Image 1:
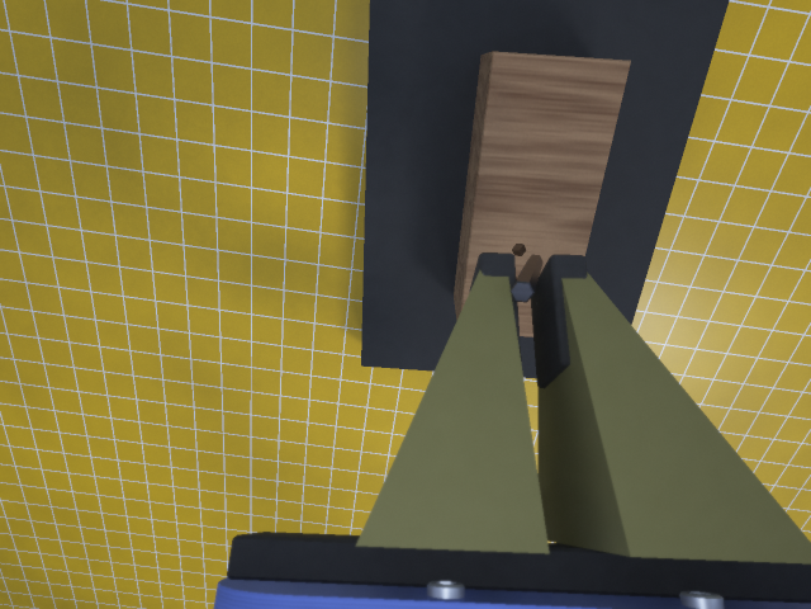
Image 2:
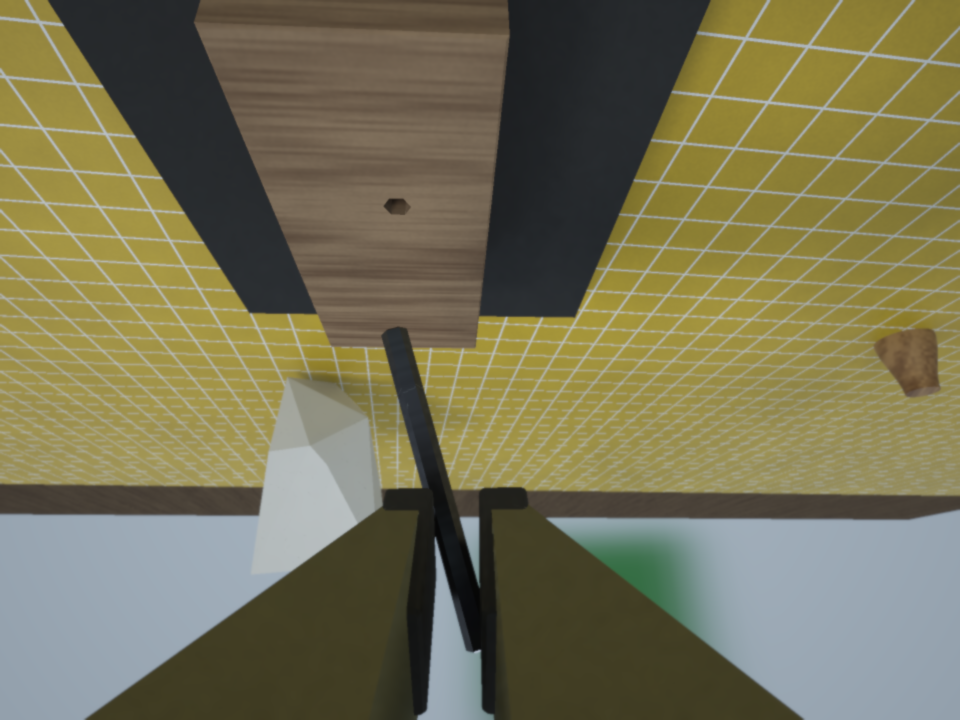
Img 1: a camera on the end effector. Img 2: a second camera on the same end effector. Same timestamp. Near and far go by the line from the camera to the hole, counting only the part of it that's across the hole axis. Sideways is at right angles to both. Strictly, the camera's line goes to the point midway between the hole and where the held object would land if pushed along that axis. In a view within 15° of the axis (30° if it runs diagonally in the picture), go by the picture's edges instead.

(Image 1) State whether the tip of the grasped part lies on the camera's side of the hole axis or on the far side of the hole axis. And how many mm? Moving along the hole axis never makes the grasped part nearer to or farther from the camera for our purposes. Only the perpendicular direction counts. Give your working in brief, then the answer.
Image 1: tip at (535, 261), hole at (519, 249)
Image 2: tip at (393, 330), hole at (397, 206)
Let g be the gap along the axis, d the offset away from image 1's camera, and s the offset to the right in image 1
s ≈ 2.4 mm
In image 1 it looks 4.8 mm out along the axis: 0.38 g + 0.93 d - 0.02 s = 4.8
In image 2 it looks 19.1 mm out along the axis: 0.77 g - 0.47 d + 0.43 s = 19.1
Solving: g = 21.3 mm, d = -3.5 mm
Answer: camera's side, 3.5 mm

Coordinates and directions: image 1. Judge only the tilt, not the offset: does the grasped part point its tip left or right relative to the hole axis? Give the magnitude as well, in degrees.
right, 6°

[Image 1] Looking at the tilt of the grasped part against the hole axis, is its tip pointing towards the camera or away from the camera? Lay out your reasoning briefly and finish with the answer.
Tip at (535, 261)
30 mm back along its center line: (528, 276)
If it were straight, that would be at (564, 310)
The difference has a component of 42.0 px towards the camera
At about 4.13 px/mm, that's 42.0 / 4.13 = 10.2 mm
Its rear end leans asin(10.2 / 30) = 20° that way, so its tip points away from the camera
Answer: away

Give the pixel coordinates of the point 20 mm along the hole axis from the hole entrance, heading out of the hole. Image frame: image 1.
(531, 273)

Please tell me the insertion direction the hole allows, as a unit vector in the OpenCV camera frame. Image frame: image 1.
[0.03, -0.43, 0.90]

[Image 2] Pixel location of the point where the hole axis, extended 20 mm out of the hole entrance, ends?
(391, 309)

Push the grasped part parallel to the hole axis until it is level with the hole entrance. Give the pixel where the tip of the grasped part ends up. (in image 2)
(399, 222)

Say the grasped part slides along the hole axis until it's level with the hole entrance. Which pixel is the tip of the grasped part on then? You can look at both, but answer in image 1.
(520, 237)
